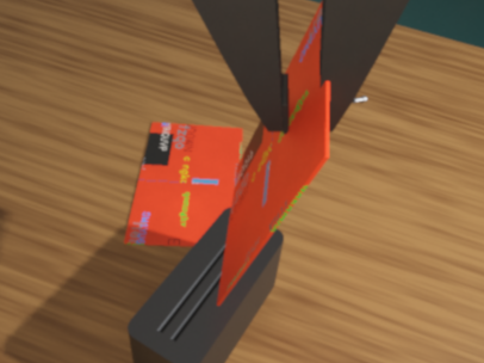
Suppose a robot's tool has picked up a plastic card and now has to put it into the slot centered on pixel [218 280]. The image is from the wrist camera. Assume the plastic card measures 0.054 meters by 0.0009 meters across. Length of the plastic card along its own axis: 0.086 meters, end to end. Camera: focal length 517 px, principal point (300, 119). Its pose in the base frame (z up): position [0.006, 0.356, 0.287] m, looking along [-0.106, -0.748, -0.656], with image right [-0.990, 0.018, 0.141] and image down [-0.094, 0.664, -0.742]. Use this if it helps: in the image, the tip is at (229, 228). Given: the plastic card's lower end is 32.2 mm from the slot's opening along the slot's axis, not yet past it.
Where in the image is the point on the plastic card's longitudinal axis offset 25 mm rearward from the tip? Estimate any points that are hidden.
(250, 193)

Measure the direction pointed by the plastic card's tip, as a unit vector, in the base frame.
[0.23, -0.15, -0.96]

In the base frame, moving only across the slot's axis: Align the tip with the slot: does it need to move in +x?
yes

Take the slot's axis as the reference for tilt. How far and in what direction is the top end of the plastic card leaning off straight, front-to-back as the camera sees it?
9° toward the camera

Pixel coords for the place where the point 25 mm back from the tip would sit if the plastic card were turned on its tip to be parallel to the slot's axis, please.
(233, 181)

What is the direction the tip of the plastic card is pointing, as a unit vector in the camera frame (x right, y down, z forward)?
[-0.36, 0.60, 0.72]

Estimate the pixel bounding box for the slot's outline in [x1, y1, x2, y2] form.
[174, 233, 254, 337]

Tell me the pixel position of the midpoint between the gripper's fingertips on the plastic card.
(300, 119)

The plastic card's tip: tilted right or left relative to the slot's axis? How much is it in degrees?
13° left

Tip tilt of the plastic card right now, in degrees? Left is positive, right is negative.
+13°

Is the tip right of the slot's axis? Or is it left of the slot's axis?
right

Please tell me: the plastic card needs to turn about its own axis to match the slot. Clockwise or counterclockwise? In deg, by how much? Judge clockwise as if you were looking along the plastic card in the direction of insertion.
27° clockwise

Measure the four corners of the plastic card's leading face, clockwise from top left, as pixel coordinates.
(236, 168), (239, 168), (219, 301), (217, 301)
